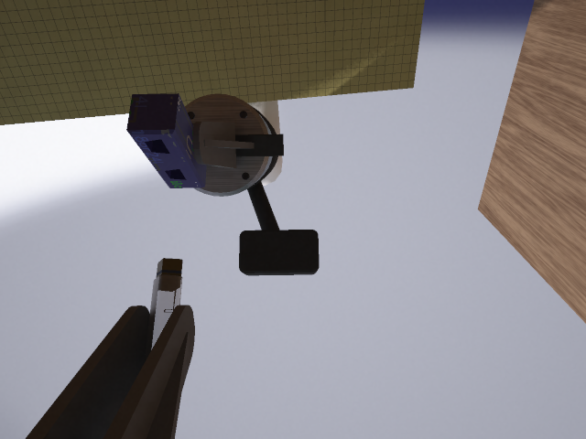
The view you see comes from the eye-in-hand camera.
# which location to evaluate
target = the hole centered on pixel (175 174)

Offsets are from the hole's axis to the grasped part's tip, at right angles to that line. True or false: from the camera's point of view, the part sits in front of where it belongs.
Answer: True
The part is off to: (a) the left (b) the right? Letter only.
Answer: b
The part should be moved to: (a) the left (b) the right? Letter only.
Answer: a
